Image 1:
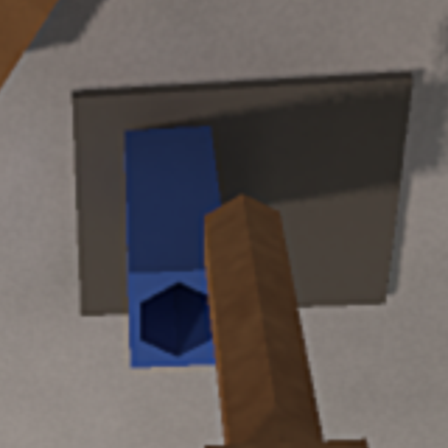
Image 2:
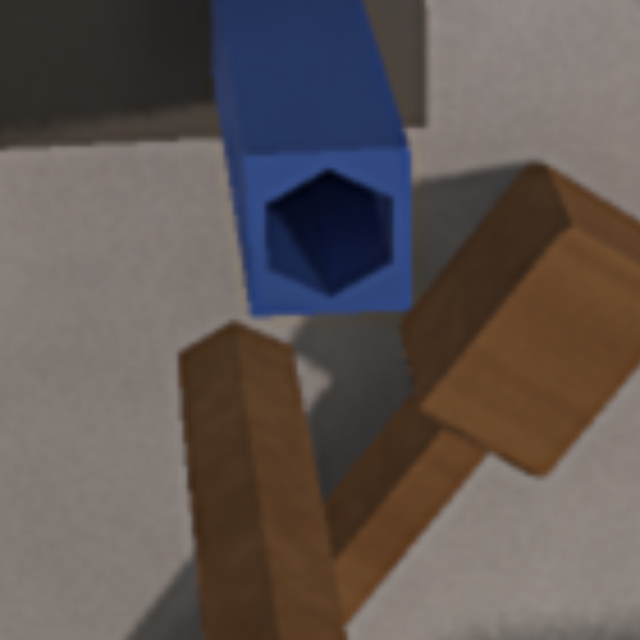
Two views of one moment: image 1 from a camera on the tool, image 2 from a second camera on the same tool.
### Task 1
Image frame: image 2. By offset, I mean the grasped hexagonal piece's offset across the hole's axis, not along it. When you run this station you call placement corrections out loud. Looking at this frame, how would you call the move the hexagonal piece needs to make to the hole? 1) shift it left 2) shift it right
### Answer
2
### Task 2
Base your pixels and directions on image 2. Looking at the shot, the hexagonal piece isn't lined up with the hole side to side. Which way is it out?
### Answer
Left
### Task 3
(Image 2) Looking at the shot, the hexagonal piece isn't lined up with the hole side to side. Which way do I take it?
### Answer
Right
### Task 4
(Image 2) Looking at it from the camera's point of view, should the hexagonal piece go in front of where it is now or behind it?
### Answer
front
